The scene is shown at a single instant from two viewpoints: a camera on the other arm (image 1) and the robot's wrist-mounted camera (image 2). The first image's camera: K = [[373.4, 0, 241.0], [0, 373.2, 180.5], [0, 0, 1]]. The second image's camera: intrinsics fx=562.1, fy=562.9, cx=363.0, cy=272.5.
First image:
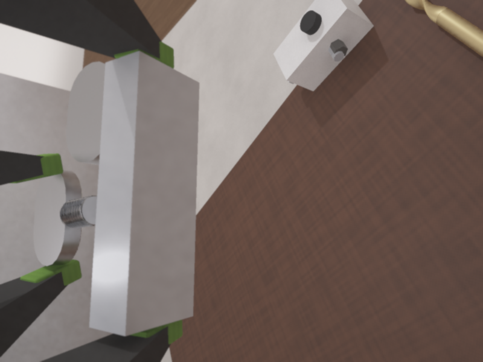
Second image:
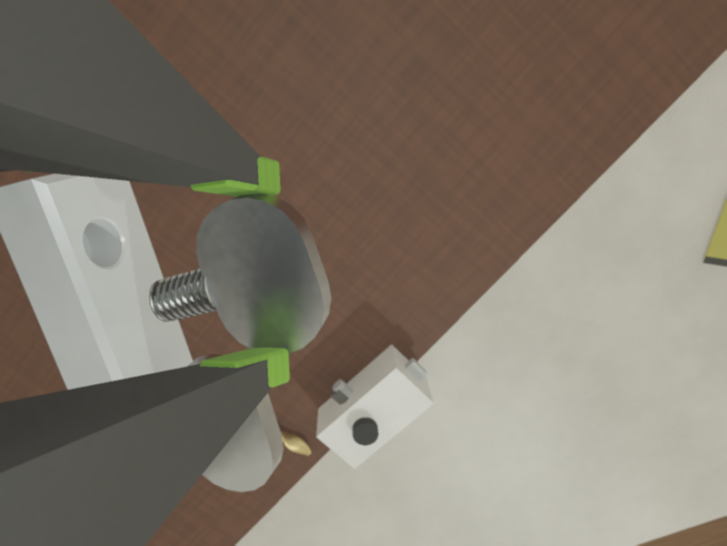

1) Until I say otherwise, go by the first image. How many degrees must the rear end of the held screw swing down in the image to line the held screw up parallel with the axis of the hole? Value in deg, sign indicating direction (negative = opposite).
-4
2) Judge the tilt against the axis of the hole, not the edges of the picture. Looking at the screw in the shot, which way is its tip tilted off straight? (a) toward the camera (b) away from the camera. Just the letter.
a
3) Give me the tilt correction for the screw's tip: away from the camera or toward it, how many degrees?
Away from the camera, 7°
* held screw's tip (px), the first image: [95, 210]
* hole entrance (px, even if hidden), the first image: [120, 260]
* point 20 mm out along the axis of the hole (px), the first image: [79, 256]
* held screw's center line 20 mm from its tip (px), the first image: [65, 215]
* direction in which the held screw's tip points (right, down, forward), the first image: [0.77, -0.14, -0.62]
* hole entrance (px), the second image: [105, 242]
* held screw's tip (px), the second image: [162, 301]
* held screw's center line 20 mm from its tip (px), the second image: [240, 281]
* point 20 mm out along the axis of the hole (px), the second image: [175, 229]
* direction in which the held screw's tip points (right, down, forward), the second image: [-0.93, 0.23, 0.28]
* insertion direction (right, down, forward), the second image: [-0.92, 0.12, 0.37]
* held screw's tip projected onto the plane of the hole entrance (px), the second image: [124, 306]
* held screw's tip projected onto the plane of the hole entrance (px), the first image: [119, 209]
